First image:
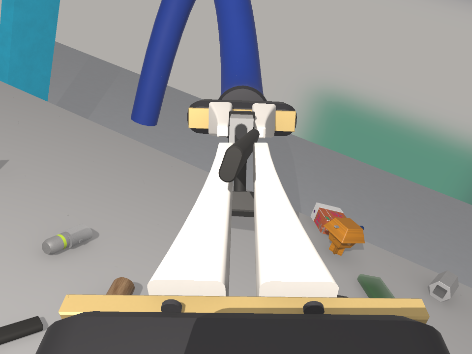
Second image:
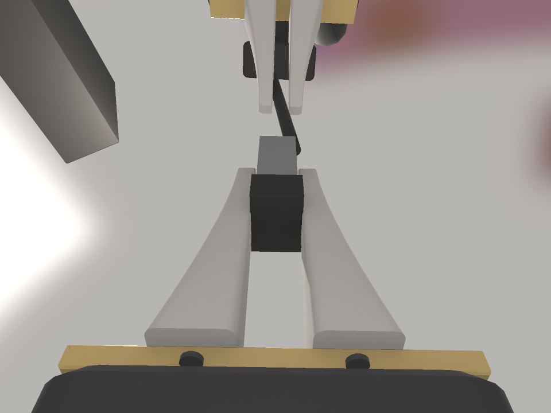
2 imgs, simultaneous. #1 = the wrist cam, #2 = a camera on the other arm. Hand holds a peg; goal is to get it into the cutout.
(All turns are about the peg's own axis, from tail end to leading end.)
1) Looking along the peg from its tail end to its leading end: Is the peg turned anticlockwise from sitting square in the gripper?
No

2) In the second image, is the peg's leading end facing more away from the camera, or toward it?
Toward

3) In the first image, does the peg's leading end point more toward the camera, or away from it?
Away
